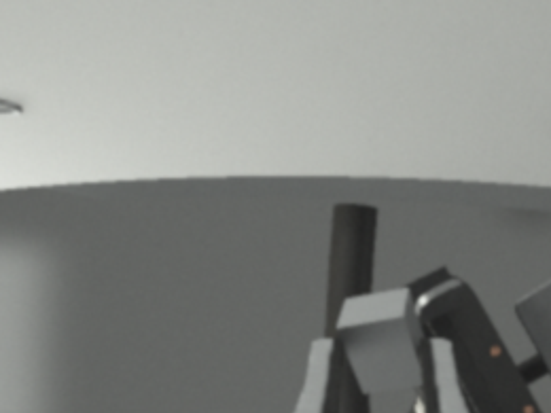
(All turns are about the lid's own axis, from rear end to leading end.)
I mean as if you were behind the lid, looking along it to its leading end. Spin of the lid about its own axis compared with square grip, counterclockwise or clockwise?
counterclockwise
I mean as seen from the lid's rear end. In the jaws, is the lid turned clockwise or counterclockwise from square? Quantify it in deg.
17 degrees counterclockwise
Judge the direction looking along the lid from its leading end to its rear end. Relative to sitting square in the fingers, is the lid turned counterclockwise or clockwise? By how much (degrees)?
17 degrees clockwise
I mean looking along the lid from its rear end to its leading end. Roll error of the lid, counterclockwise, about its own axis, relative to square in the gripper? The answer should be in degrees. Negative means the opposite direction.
17
